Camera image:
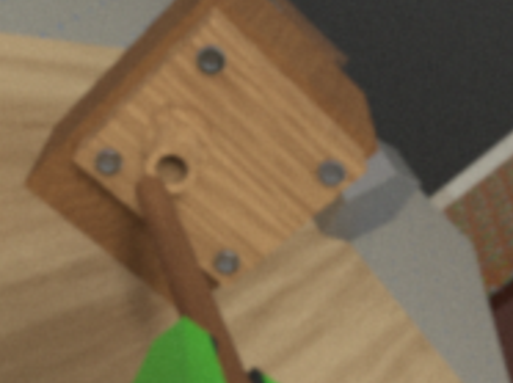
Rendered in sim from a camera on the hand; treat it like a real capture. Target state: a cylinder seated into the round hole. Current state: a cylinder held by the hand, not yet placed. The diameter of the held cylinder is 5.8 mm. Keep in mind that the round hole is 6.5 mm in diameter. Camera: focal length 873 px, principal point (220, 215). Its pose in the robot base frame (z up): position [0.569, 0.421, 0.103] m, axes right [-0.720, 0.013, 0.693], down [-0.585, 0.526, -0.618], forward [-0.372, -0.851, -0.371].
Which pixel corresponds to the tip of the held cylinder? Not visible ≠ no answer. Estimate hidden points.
(149, 187)
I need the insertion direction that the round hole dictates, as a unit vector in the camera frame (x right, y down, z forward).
[0.04, -0.48, 0.88]
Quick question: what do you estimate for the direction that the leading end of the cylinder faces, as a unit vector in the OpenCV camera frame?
[-0.25, -0.50, 0.83]
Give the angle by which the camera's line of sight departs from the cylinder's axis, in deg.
30
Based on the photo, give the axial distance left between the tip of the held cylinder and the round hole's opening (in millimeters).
9
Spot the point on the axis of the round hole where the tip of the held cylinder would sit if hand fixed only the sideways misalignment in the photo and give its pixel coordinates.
(167, 191)
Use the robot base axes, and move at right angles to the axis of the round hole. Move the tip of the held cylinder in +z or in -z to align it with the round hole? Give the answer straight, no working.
+z
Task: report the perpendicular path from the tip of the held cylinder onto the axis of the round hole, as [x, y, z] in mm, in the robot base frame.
[-2.9, 0.2, 1.6]
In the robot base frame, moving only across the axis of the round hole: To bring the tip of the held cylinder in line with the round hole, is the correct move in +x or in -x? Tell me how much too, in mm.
3 mm -x
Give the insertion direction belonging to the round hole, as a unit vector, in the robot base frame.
[-0.08, -1.00, 0.00]
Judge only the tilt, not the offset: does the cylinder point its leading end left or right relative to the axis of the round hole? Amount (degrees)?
17 degrees left
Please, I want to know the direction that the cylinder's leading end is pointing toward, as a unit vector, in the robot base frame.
[0.17, -0.97, -0.17]
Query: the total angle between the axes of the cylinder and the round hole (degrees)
17
